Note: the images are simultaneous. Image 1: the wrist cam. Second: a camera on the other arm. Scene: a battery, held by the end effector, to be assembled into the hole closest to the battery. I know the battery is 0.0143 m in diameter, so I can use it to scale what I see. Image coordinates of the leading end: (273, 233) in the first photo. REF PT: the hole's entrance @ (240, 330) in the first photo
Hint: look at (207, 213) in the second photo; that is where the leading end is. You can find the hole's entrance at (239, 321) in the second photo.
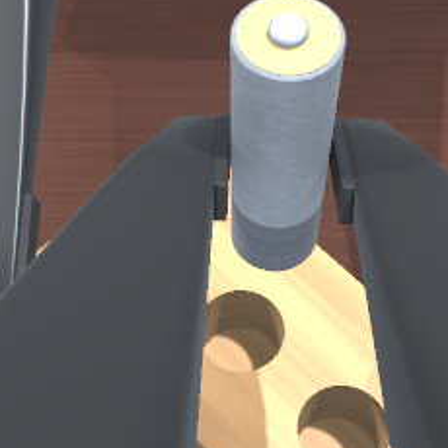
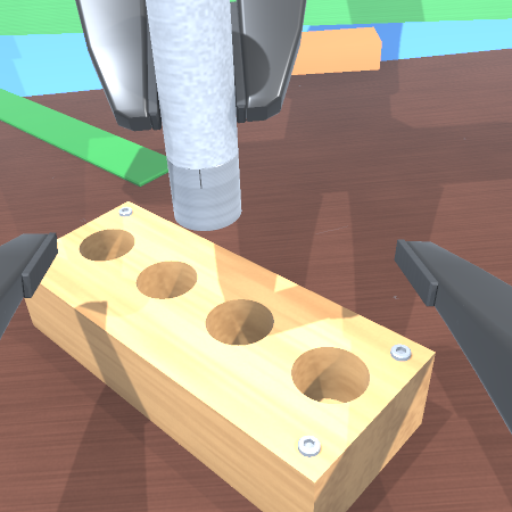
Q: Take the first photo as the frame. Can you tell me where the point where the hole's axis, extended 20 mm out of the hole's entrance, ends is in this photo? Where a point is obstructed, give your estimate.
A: (241, 283)

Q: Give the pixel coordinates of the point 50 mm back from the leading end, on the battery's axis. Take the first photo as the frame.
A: (288, 34)

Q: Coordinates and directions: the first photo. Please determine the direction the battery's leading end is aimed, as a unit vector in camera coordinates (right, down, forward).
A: [0.00, 0.55, 0.83]

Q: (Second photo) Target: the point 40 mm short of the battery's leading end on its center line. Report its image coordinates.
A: (189, 17)

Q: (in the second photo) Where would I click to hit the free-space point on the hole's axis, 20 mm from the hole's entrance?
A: (235, 256)

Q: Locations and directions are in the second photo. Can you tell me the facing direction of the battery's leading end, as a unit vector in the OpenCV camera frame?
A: [0.09, 0.80, 0.60]

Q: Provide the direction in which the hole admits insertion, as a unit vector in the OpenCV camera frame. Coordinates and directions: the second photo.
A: [0.09, 0.80, 0.60]

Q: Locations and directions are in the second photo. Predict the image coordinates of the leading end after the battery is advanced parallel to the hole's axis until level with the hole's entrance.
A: (218, 329)

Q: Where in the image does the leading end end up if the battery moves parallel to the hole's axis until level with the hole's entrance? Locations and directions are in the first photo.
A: (267, 318)

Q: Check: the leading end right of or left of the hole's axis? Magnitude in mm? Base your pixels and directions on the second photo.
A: left, 5.2 mm

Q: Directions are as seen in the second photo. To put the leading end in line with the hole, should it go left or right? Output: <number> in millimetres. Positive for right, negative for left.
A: 5.2

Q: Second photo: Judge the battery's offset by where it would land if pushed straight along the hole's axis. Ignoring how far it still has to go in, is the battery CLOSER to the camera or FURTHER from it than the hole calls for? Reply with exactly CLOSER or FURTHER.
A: CLOSER

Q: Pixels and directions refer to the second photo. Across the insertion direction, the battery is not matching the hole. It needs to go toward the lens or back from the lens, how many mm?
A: Back from the lens, 2.4 mm.

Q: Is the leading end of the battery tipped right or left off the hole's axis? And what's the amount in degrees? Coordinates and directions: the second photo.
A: 0°
